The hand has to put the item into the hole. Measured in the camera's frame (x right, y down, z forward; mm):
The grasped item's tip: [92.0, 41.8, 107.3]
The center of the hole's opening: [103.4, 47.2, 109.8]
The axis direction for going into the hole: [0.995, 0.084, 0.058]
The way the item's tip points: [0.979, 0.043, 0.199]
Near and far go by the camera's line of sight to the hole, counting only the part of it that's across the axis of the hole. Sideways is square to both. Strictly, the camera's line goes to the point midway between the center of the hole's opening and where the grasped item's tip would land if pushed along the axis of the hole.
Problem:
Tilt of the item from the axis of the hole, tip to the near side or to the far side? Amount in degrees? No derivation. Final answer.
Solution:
Far side, 7 degrees
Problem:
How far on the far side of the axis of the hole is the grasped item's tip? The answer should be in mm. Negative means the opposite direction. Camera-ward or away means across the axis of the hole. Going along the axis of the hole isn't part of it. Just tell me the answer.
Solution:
-3.2
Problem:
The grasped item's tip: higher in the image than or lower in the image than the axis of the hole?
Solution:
Higher
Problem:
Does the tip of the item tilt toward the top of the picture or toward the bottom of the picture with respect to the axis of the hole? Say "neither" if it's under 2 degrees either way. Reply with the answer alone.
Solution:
Up
